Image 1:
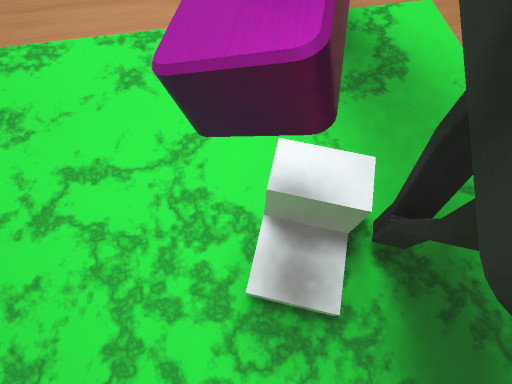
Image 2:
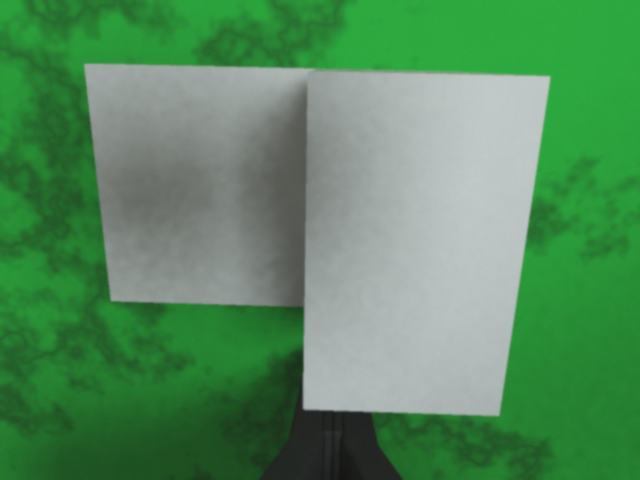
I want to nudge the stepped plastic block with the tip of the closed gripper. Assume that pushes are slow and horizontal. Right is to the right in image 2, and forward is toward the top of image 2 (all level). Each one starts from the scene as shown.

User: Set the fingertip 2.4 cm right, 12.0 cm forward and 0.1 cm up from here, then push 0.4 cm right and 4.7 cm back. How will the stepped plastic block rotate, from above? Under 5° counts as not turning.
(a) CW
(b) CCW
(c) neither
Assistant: a

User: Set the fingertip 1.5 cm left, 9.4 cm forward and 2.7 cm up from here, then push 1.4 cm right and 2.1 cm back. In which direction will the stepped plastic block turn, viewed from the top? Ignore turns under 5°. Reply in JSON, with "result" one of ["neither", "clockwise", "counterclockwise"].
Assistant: {"result": "clockwise"}

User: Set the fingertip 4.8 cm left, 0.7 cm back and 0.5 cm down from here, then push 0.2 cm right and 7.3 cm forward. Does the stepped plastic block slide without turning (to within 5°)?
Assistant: No.

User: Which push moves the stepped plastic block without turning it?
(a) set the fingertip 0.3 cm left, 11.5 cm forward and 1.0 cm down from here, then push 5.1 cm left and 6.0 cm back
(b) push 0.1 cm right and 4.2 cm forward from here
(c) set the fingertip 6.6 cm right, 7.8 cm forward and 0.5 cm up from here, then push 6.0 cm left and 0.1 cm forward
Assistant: (b)
